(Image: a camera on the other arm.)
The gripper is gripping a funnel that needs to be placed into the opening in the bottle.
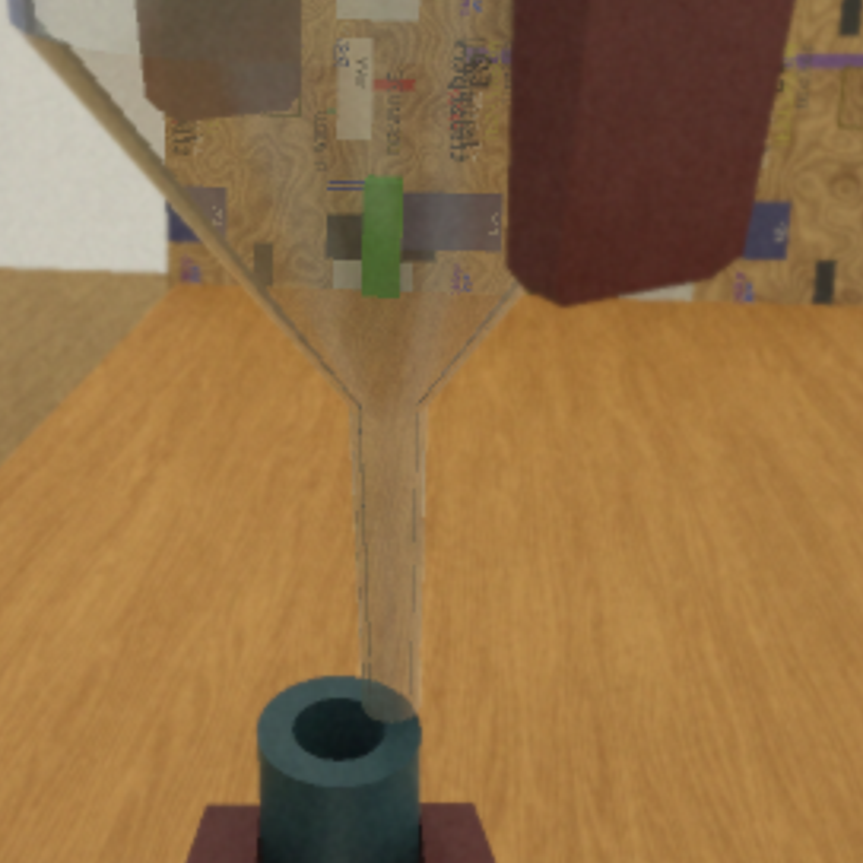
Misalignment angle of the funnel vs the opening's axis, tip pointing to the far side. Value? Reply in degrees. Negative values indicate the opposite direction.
-4.9
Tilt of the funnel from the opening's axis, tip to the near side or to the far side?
Near side
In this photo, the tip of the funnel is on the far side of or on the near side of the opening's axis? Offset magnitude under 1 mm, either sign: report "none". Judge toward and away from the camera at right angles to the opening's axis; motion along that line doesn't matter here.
Far side
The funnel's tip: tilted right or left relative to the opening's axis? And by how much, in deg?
Right, 0.9°
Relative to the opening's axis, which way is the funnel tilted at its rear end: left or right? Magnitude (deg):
Left, 0.9°
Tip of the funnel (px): [391, 705]
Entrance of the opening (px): [338, 728]
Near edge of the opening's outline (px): [338, 760]
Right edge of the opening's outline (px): [385, 728]
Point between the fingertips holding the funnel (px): [379, 179]
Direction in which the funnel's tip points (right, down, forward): [0.03, 0.93, 0.36]
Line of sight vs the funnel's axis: 54.9°
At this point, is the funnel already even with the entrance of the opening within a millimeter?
Yes
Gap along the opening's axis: 0.4 mm
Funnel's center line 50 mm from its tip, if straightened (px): [396, 214]
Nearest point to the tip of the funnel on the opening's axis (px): [338, 725]
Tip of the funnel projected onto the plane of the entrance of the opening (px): [390, 708]
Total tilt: 5.0°
